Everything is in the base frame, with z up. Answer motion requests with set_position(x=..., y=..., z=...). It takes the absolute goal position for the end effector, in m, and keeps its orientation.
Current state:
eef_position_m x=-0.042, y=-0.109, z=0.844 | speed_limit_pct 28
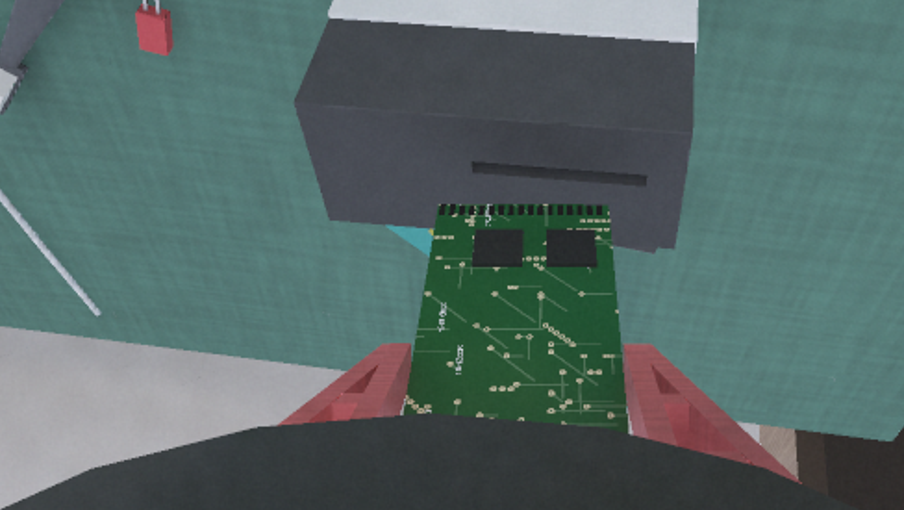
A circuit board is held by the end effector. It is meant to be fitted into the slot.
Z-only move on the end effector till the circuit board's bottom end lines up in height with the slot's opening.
set_position(x=-0.042, y=-0.109, z=0.836)
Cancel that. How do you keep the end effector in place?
set_position(x=-0.042, y=-0.109, z=0.844)
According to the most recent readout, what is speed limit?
28%
